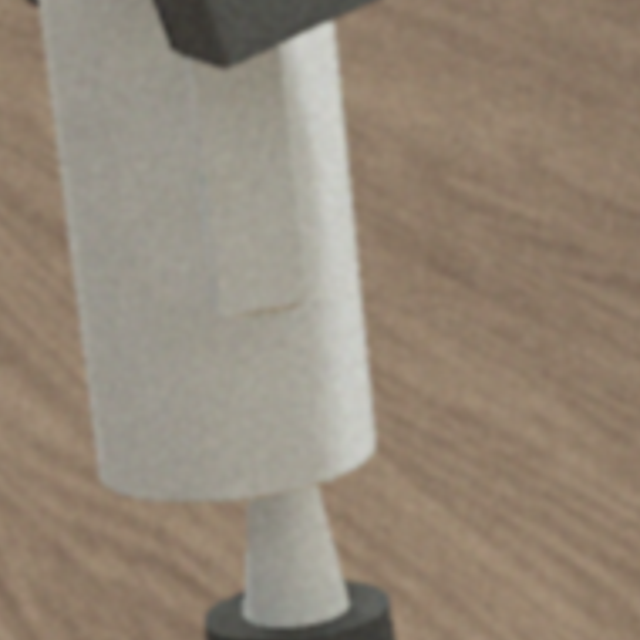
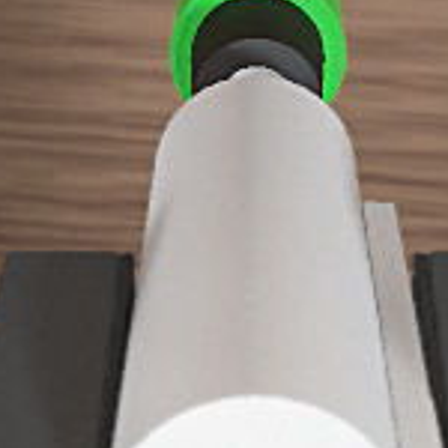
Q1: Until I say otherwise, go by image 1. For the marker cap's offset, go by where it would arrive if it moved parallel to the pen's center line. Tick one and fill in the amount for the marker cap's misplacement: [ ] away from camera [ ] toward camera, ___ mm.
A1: Toward camera, 1 mm
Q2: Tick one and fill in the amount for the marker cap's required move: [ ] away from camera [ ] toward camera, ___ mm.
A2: Away from camera, 1 mm
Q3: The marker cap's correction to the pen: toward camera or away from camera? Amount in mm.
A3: Away from camera, 1 mm.
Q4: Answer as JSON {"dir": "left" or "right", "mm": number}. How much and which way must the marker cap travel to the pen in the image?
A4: {"dir": "right", "mm": 3}
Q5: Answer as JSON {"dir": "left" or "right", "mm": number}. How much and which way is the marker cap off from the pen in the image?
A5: {"dir": "left", "mm": 3}
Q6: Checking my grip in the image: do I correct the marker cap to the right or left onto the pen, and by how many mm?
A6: Right, 3 mm
